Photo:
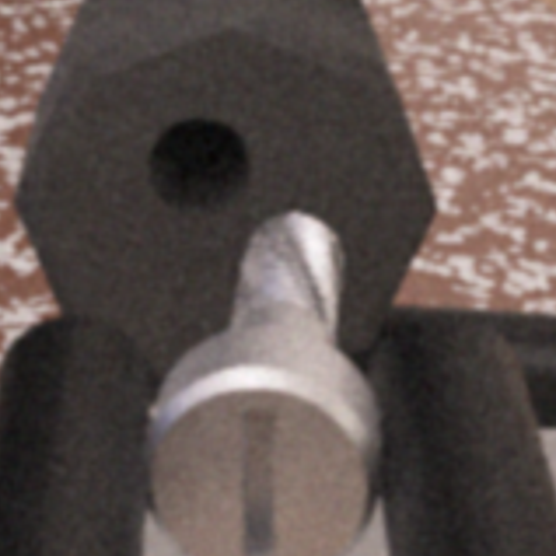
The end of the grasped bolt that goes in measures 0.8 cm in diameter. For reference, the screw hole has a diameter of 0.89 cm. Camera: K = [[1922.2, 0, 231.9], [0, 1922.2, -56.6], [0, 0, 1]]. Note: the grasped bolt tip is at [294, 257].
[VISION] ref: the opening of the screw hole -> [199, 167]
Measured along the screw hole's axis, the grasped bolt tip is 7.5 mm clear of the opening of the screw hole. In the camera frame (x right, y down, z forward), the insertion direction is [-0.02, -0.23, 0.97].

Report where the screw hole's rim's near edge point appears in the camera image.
[196, 117]

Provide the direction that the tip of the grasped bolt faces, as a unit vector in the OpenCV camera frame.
[0.09, -0.23, 0.97]

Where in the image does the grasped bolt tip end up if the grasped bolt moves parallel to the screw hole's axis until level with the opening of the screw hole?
[289, 223]

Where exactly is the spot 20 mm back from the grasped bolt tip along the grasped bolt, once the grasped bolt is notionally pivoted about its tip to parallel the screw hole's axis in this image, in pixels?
[308, 366]

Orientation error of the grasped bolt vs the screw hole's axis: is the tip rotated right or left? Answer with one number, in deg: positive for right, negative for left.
6

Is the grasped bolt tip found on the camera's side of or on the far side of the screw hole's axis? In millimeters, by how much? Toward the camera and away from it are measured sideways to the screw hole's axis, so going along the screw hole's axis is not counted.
6 mm to the far side

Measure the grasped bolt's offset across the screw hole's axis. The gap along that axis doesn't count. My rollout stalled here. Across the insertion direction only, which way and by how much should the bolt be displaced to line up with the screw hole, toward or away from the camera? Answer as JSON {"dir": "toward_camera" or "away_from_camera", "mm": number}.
{"dir": "toward_camera", "mm": 6}
